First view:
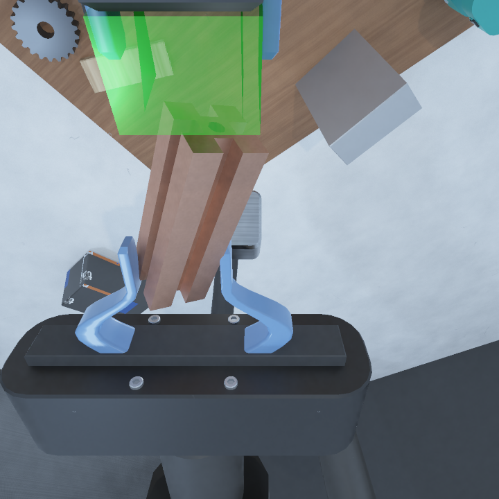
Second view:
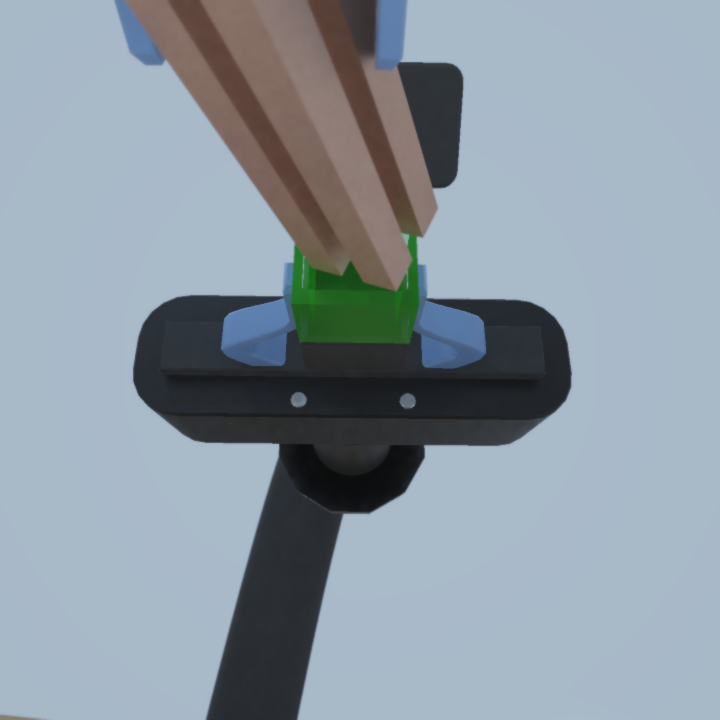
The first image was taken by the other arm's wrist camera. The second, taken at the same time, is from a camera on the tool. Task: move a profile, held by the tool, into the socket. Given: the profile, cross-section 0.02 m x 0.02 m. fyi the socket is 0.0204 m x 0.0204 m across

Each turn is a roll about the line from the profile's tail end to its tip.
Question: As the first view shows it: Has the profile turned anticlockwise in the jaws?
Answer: yes

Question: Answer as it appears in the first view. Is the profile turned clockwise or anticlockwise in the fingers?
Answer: anticlockwise

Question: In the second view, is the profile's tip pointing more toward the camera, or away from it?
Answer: away

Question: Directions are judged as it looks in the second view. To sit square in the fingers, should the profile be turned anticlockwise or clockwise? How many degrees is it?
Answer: 27 deg anticlockwise

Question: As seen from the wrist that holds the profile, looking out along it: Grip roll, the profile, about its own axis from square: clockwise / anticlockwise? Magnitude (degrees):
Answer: 27 deg clockwise
